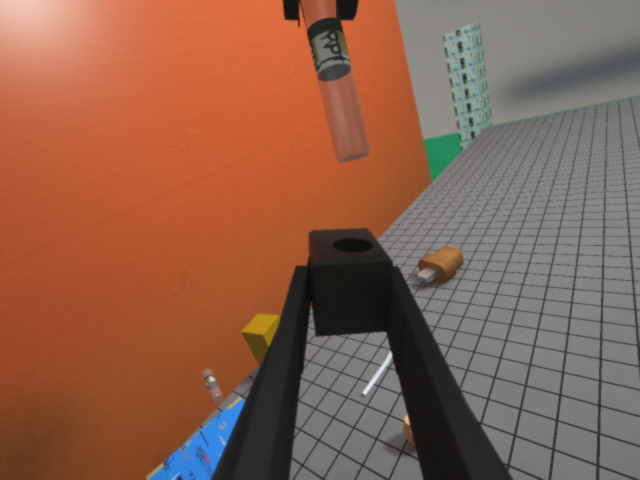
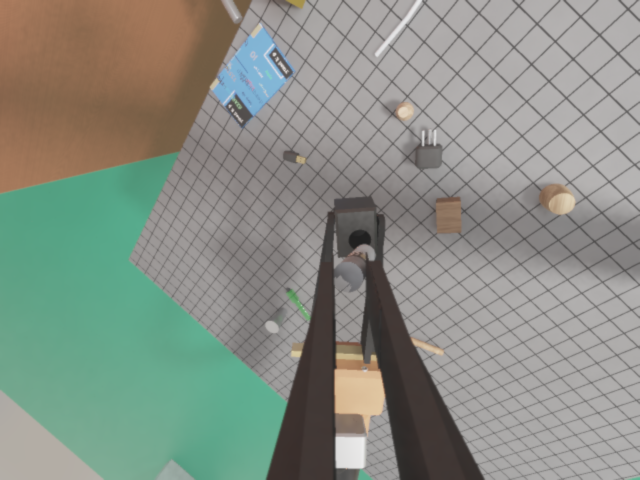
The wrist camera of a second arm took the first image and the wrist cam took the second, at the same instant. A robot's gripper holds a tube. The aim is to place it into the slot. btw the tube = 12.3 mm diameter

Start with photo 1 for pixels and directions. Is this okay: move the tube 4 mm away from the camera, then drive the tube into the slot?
No. That move goes the wrong way. Swing the tube's rear end 14° right and 14° towards the camera, pivoting on its tip. Shift the tube 4 mm towards the camera. Then slide it straight in.
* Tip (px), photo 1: (353, 157)
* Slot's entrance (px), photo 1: (352, 244)
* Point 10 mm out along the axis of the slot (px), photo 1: (353, 219)
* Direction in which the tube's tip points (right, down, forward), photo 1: [0.23, 0.97, 0.07]
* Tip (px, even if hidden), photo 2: (364, 254)
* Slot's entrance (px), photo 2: (359, 240)
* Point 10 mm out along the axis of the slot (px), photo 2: (361, 246)
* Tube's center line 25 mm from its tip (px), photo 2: (359, 262)
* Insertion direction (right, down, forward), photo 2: [0.02, -0.37, 0.93]
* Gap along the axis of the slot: 32 mm
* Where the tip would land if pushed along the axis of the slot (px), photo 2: (360, 235)
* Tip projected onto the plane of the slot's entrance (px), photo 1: (351, 241)
